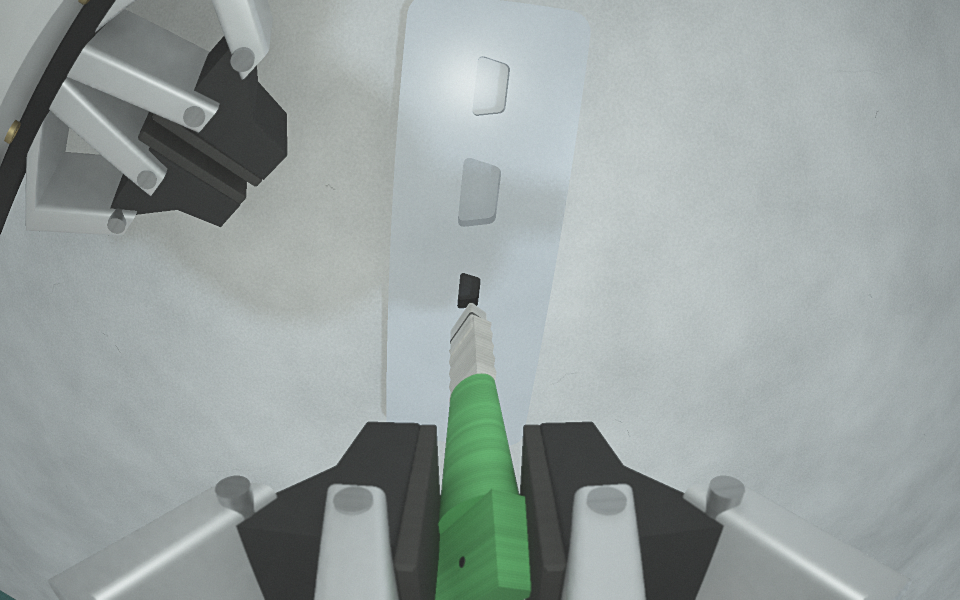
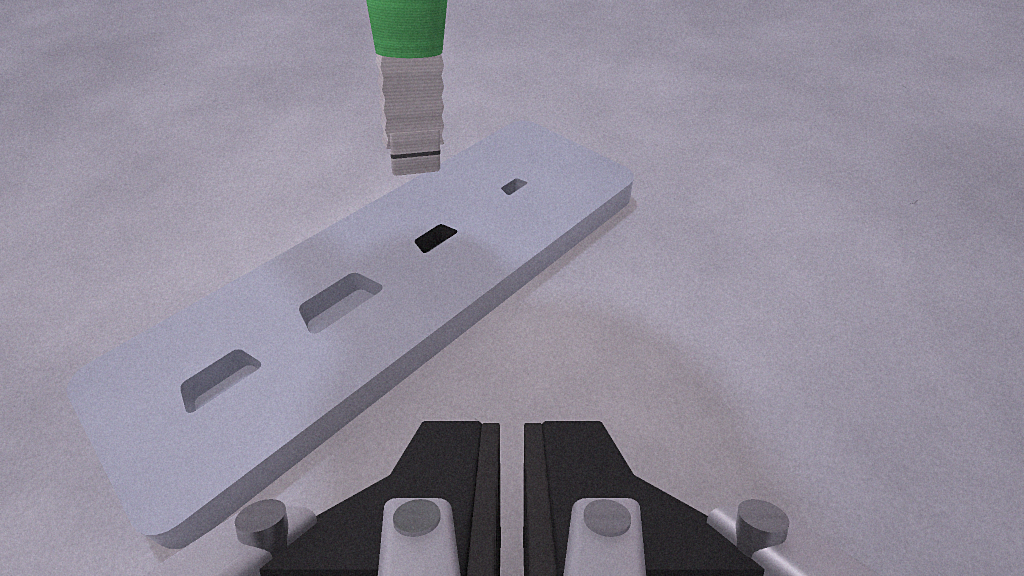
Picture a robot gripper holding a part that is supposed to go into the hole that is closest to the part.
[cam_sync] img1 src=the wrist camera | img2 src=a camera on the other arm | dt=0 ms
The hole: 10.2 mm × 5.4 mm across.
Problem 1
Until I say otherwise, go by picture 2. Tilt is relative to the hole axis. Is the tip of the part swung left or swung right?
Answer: It's swung left.
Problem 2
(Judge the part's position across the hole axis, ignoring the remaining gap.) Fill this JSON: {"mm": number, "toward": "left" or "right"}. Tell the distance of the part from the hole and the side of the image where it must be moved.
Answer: {"mm": 1, "toward": "right"}
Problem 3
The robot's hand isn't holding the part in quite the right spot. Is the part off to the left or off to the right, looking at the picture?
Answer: It's off to the left.
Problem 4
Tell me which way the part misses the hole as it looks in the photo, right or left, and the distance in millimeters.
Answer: Left, 1 millimeter
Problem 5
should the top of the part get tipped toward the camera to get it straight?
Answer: yes
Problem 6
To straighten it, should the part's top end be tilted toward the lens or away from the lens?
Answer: Toward the lens, 9 degrees.
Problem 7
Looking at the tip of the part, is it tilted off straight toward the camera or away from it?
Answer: Toward
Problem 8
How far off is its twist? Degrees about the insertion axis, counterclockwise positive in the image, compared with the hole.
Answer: -23
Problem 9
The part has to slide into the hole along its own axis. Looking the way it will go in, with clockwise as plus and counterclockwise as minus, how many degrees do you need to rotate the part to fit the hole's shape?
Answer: -23°
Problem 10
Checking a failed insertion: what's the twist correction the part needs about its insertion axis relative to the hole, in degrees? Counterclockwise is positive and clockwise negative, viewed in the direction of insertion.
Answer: 23°
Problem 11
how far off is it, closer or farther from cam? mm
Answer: closer, 1 mm
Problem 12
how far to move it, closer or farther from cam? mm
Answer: farther, 1 mm
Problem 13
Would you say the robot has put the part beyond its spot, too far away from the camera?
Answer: No
